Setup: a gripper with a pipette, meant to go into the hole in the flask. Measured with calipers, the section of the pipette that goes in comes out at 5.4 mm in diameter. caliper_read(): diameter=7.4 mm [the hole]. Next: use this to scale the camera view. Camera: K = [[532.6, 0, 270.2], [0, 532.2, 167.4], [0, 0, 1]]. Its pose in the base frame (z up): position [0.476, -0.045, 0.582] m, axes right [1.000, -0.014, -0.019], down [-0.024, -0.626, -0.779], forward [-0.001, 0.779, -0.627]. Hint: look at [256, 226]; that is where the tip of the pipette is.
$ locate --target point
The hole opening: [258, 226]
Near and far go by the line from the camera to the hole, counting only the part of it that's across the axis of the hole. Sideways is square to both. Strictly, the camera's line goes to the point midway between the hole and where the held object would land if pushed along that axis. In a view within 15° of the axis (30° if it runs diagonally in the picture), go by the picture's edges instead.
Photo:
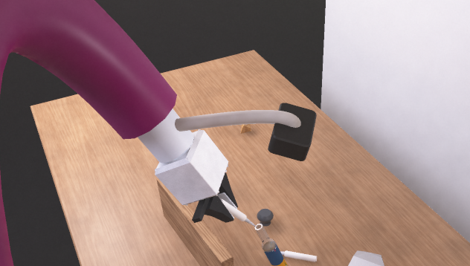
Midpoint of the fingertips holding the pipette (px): [232, 214]
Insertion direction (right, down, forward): [0.35, 0.73, 0.59]
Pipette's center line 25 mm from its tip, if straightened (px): [249, 213]
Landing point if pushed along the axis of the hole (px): [257, 228]

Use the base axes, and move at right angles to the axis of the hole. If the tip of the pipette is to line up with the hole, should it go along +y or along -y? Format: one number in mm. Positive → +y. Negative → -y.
2.3

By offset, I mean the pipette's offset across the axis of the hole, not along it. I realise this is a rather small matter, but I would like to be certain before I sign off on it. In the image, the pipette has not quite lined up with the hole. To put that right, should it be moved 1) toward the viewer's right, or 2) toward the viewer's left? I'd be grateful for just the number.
1

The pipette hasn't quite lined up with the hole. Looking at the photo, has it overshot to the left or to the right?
It has overshot to the left.

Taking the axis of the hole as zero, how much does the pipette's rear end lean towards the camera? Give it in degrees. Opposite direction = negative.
6

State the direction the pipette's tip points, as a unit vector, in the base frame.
[0.57, 0.21, -0.80]

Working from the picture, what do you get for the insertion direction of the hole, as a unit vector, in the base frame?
[0.33, 0.00, -0.94]

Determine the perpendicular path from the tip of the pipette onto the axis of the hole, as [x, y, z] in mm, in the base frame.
[1.5, 2.3, 0.5]

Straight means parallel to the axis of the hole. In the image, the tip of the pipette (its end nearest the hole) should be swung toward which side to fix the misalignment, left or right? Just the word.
left
